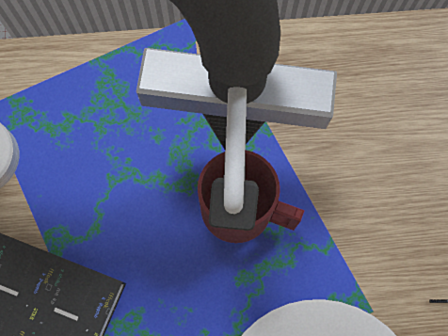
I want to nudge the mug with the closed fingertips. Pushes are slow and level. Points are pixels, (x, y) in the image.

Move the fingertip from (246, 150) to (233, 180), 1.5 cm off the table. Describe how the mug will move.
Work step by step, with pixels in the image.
In the image, it goes mostly down.
The center of mass is at (242, 202). Projected to the push's height, it's at (241, 206).
The push's line passes left of the center of mass.
Pushing down, left of the center of mass, turns it counterclockwise.
Answer: It slides, and turns counterclockwise by about 10° (seen from above).
